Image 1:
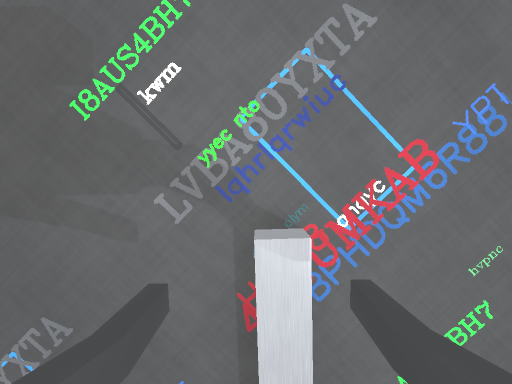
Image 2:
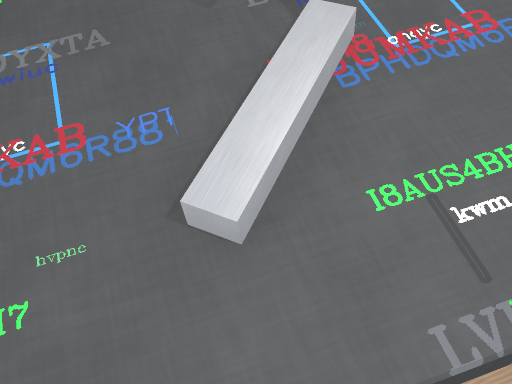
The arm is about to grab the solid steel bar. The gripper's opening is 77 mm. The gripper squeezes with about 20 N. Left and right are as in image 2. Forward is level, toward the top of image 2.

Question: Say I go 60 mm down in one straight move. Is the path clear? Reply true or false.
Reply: false
